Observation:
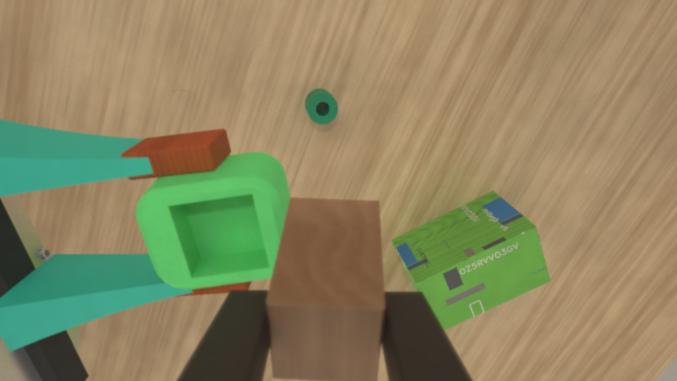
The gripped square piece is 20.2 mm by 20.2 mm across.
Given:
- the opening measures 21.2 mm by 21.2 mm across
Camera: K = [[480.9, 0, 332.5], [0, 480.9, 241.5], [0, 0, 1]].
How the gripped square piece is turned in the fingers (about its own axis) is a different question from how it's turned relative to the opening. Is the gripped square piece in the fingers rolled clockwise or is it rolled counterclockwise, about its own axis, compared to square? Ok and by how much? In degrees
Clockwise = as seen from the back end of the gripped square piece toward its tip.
0 deg

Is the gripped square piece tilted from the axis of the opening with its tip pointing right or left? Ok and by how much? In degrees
2 deg right

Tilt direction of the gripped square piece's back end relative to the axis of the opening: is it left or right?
left

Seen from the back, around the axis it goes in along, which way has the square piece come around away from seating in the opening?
Clockwise

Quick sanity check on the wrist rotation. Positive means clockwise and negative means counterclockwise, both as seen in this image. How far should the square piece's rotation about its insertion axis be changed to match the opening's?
-9°

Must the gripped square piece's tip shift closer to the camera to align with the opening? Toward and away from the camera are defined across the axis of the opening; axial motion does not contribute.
no

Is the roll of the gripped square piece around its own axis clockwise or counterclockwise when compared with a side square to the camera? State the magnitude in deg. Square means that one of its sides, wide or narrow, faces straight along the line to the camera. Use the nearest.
3 deg counterclockwise

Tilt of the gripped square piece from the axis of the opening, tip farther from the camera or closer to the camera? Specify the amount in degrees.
9 deg closer

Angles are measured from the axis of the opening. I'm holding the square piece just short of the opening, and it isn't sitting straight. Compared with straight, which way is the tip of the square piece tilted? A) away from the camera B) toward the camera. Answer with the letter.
B

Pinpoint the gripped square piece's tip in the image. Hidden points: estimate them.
x=334, y=234

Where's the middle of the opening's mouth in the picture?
x=220, y=237

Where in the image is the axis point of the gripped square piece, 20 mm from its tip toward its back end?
x=329, y=290

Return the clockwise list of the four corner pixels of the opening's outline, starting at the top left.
x=168, y=206, x=252, y=193, x=269, y=267, x=191, y=278

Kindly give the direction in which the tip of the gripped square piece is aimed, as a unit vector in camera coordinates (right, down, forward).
[0.05, -0.59, 0.81]

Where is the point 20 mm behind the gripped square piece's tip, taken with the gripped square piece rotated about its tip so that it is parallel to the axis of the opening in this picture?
x=336, y=278

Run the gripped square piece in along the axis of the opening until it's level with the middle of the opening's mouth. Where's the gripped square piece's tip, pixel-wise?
x=333, y=221
